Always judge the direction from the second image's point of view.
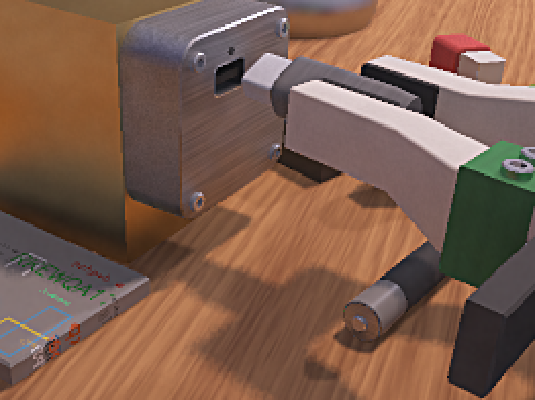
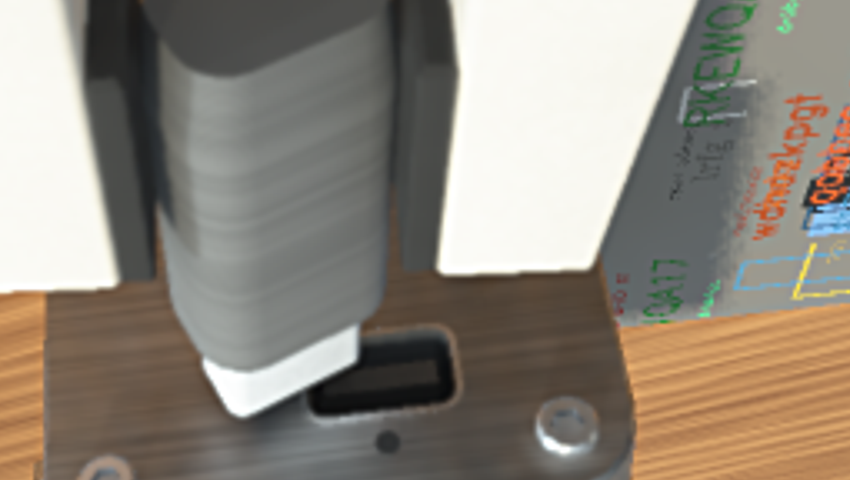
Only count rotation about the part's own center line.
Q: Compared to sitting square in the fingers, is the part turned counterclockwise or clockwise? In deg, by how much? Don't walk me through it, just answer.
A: counterclockwise, 27°

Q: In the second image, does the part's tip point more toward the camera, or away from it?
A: away

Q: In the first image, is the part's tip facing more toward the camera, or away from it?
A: away

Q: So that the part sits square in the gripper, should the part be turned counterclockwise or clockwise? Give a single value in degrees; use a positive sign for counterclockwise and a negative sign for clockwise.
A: -27
